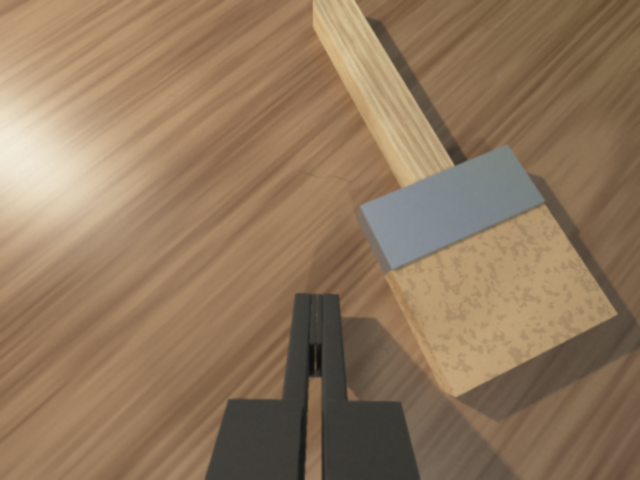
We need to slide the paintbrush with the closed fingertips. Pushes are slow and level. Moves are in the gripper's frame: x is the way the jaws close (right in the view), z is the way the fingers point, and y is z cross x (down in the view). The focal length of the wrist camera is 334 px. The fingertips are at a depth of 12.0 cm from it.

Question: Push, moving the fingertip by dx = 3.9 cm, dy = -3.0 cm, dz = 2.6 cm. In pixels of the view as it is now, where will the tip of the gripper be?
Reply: [419, 207]

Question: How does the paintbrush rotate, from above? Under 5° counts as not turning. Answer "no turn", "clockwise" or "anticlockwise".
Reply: no turn

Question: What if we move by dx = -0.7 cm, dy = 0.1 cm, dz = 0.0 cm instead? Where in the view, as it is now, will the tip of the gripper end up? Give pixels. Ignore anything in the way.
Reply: [297, 310]

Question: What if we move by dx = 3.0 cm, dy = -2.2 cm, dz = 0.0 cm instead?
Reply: [409, 255]

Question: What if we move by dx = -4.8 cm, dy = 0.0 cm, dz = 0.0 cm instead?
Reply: [181, 306]

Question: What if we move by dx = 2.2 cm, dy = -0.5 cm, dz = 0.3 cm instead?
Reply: [377, 294]

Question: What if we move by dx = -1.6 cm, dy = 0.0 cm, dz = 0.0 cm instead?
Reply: [272, 308]
